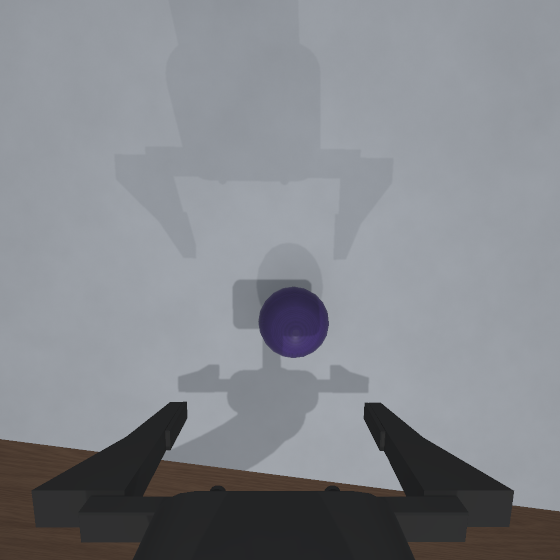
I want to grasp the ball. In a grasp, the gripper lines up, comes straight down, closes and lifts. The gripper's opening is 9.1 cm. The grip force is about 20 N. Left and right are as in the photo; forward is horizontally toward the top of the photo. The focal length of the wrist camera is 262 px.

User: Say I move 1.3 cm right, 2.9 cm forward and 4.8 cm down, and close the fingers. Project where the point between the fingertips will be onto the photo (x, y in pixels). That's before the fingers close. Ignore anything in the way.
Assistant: (295, 326)

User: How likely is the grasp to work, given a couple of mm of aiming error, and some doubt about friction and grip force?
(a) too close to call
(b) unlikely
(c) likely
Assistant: a

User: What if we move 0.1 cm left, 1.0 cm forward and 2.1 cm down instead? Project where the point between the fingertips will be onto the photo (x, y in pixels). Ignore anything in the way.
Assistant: (273, 372)

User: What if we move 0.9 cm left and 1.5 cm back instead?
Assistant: (258, 436)

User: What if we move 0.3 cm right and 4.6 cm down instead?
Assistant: (280, 368)

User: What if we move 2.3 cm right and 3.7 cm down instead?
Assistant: (311, 374)
